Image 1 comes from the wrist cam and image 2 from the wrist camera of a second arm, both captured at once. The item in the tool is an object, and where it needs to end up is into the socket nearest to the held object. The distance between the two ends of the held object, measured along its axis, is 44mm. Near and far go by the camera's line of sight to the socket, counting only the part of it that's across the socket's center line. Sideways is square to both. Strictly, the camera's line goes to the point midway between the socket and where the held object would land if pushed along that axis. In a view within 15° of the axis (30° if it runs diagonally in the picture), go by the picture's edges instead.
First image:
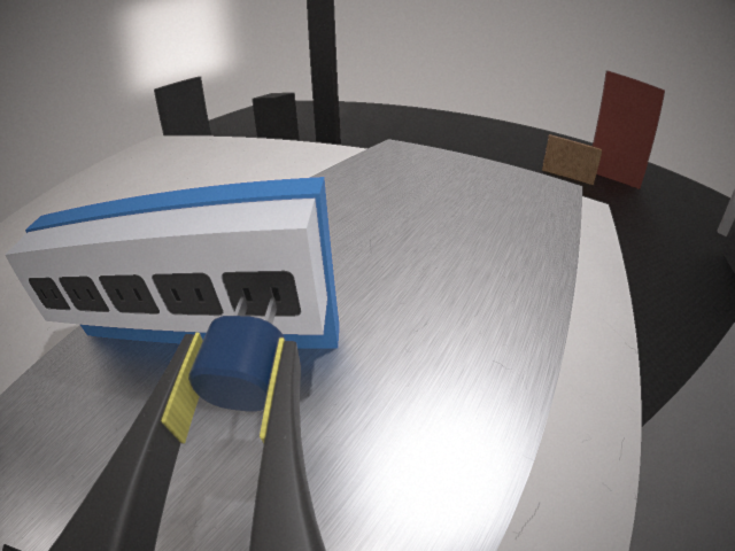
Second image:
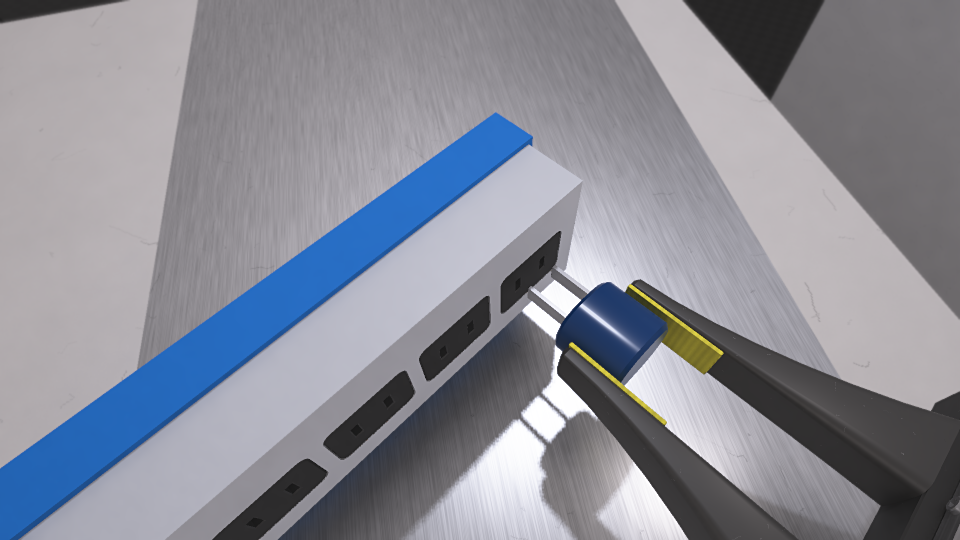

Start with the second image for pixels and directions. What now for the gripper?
Roll the object 3° counterclockwise, as seen from its back end. Then push it straight in.
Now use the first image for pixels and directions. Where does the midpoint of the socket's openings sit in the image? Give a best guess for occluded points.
(261, 295)
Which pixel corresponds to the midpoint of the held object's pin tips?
(259, 302)
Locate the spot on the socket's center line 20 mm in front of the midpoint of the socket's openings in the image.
(249, 331)
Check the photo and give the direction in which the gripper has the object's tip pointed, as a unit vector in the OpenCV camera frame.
[0.00, -0.61, 0.80]
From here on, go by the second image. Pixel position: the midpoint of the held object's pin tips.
(540, 280)
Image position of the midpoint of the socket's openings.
(530, 273)
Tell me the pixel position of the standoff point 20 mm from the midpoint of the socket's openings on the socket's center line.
(573, 307)
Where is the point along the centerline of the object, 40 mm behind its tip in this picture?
(632, 352)
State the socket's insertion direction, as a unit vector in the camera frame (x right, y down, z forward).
[-0.70, -0.59, 0.40]
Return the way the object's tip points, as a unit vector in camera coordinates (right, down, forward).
[-0.70, -0.57, 0.42]
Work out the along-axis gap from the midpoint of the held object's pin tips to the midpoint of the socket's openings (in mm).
4.6 mm
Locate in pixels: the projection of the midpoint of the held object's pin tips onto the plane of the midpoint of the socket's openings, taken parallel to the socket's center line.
(531, 272)
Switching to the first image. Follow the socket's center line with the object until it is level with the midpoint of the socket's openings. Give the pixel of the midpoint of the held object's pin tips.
(261, 294)
